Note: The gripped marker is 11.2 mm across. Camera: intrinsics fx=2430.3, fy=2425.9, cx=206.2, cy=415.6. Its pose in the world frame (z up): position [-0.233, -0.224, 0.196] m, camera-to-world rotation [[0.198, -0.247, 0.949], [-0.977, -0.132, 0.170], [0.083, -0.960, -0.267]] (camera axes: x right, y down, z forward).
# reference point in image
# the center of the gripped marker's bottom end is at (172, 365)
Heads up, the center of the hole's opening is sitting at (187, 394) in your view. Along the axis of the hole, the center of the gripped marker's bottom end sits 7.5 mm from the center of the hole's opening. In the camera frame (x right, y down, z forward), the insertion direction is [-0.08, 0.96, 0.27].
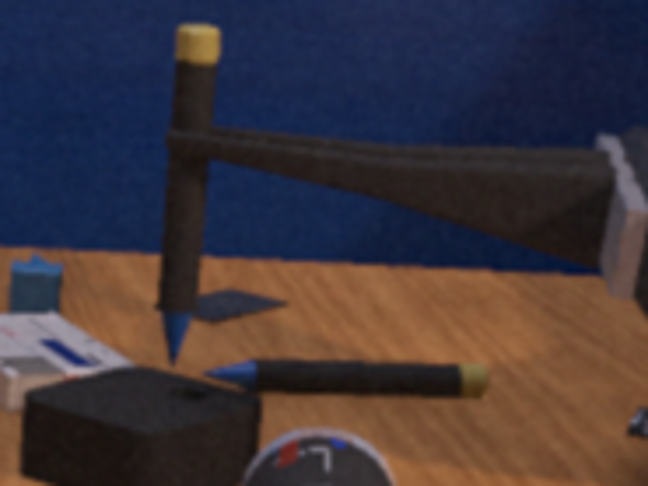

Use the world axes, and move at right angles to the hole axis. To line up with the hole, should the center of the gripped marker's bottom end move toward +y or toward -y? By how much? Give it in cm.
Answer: -y, 0.5 cm
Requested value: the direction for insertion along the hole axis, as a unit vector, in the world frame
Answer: [0.00, 0.00, -1.00]
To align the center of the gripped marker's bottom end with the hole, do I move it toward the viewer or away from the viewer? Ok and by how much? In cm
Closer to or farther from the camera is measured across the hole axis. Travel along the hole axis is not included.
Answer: Can't tell exactly from this view: probably between 0.9 cm toward and 0.7 cm away. A closer look or another angle would help.
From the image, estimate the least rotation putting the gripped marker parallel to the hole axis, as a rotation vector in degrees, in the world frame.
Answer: [0, -1, 0]
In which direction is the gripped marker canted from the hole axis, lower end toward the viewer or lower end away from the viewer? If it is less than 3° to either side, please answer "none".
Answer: none
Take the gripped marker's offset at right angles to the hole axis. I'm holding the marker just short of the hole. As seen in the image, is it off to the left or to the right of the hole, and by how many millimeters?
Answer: To the left, 5 mm
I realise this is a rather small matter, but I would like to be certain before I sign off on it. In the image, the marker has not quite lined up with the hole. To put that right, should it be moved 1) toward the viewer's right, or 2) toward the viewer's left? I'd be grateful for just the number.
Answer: 1
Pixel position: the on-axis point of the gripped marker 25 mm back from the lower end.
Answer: (179, 277)
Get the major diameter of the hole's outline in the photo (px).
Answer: 43 px
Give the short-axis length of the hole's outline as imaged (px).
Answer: 11 px
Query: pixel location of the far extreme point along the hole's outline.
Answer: (187, 388)
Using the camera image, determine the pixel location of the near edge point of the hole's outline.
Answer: (186, 399)
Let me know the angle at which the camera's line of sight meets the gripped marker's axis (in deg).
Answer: 76.8°
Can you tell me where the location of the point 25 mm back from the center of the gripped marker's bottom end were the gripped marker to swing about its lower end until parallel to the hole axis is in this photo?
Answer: (179, 277)
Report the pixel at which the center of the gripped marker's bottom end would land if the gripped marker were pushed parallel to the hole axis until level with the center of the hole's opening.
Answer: (170, 392)
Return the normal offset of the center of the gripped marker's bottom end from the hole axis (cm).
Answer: 0.5 cm
